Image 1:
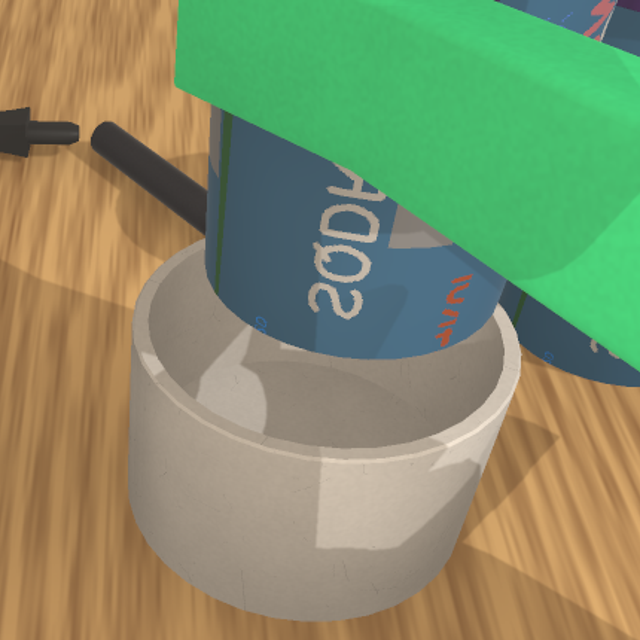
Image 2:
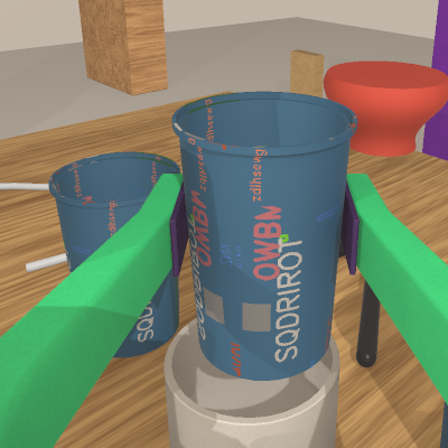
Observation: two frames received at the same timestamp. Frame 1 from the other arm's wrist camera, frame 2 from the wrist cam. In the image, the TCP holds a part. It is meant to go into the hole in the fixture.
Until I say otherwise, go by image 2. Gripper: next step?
Move the part 4 mm left. Then push it straight in.
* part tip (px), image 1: (349, 266)
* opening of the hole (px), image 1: (322, 324)
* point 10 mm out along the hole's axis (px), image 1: (333, 270)
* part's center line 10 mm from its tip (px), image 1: (361, 206)
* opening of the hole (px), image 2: (252, 354)
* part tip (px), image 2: (265, 332)
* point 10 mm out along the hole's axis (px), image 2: (252, 329)
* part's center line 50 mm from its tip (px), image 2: (265, 192)
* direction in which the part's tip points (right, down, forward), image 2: [-0.02, 0.93, 0.36]
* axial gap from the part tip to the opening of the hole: 9 mm
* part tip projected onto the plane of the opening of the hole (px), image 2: (264, 354)
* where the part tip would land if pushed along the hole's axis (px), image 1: (339, 314)
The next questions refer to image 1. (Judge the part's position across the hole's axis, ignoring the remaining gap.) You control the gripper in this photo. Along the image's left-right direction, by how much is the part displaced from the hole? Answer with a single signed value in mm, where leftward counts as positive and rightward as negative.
-2 mm
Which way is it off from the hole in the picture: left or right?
Right
